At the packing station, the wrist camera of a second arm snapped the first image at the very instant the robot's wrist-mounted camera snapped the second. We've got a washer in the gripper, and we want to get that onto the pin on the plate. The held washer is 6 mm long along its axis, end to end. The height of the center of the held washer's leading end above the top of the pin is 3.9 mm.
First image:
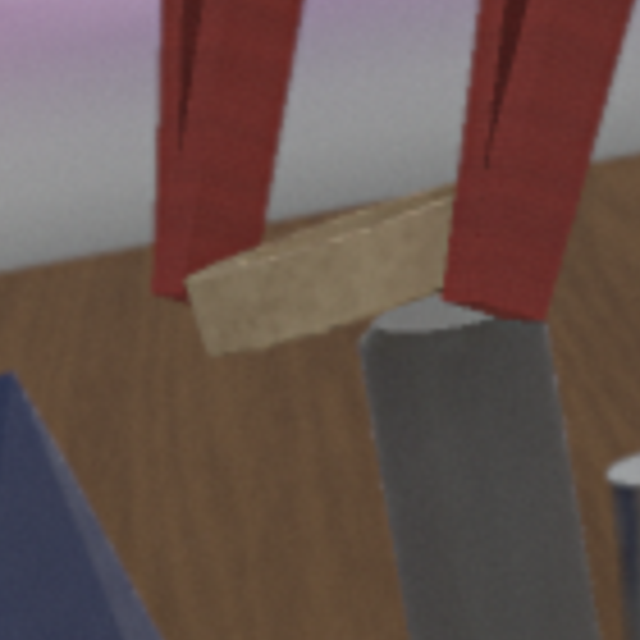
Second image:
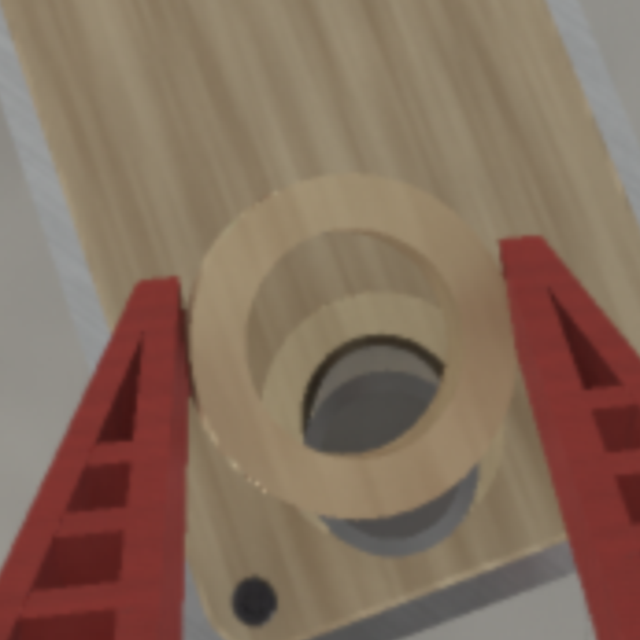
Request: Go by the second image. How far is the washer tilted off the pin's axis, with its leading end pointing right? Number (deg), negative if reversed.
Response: -11
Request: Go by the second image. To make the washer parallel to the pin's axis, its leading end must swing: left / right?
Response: Right
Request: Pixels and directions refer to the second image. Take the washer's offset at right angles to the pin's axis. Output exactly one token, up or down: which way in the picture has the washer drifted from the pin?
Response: up
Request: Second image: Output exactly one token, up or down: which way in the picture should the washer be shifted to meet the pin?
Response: down
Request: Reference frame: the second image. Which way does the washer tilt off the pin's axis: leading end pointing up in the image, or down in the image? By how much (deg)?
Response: Down, 2°
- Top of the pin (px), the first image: (448, 309)
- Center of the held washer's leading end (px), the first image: (377, 297)
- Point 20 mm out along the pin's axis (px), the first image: (403, 49)
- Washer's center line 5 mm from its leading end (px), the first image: (355, 231)
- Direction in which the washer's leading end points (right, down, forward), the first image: [0.32, 0.95, -0.05]
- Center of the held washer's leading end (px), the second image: (341, 341)
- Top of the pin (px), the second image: (390, 464)
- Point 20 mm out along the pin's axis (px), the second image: (395, 492)
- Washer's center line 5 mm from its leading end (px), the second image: (354, 342)
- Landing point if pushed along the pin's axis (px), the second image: (342, 339)
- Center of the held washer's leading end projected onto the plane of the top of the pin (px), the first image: (386, 350)
